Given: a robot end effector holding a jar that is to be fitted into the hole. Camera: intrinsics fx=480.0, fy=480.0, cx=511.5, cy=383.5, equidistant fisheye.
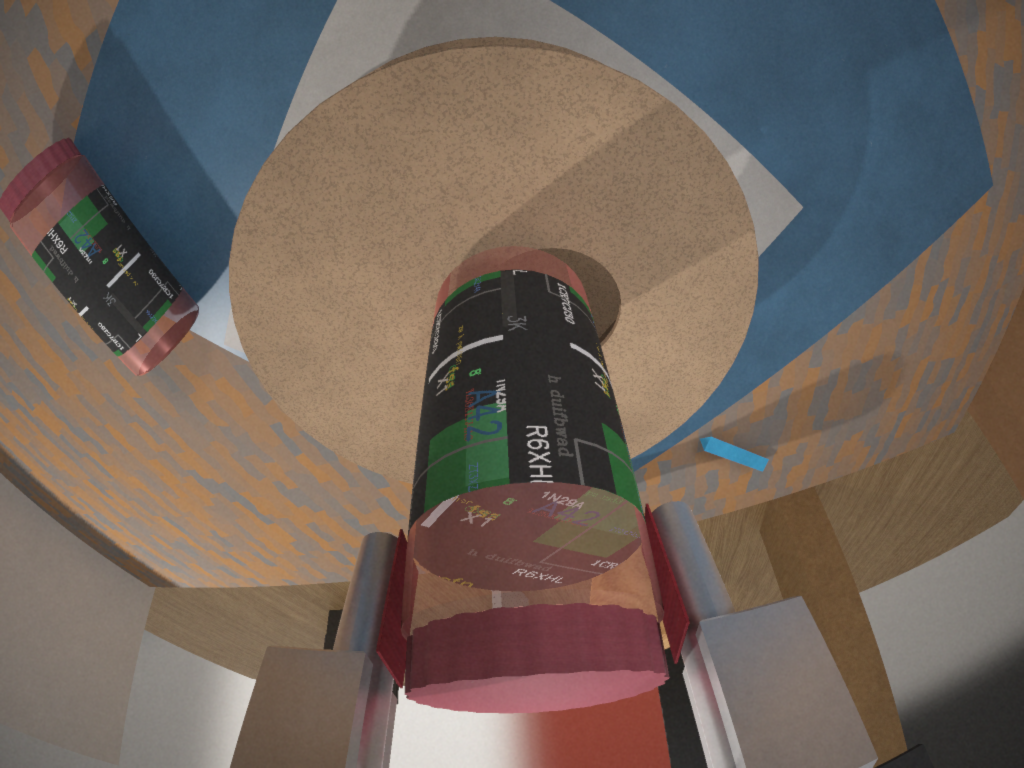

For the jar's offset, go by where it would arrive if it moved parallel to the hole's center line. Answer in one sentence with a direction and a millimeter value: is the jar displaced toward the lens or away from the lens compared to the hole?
It is displaced 8 mm toward the lens.

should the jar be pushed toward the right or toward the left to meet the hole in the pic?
toward the right
